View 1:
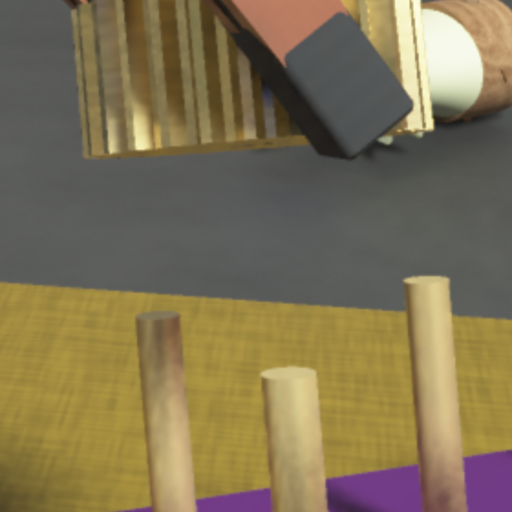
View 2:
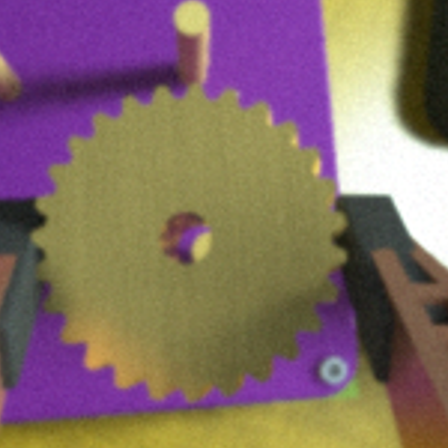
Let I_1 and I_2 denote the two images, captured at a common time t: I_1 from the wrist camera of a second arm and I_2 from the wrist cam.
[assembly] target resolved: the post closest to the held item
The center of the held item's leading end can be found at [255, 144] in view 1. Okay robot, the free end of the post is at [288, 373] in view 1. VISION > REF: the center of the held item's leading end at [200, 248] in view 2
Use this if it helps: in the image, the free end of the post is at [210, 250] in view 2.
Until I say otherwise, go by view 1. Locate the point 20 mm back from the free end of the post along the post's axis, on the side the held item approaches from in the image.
[273, 190]
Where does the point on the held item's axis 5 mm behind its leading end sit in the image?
[250, 99]
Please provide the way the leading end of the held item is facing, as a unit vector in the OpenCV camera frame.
[0.07, 0.99, -0.09]
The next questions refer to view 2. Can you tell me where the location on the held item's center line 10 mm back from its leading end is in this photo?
[191, 242]
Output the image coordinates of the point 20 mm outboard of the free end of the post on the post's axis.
[213, 243]
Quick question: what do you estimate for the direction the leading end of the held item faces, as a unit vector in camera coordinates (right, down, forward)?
[0.12, 0.18, 0.98]
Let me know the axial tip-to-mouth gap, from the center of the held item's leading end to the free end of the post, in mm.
25
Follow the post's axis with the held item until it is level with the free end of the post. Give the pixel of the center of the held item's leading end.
[199, 256]
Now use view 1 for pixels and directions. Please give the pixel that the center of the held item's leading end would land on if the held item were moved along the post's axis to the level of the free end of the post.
[273, 370]
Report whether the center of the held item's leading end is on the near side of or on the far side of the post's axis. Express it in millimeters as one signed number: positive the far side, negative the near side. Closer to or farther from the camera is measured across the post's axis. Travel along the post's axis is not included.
1
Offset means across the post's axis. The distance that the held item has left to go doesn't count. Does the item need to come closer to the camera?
Yes.
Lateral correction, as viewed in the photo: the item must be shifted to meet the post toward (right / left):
Right
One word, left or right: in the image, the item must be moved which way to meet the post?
right
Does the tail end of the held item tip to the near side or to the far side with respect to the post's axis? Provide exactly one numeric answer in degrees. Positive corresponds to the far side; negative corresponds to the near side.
6.9
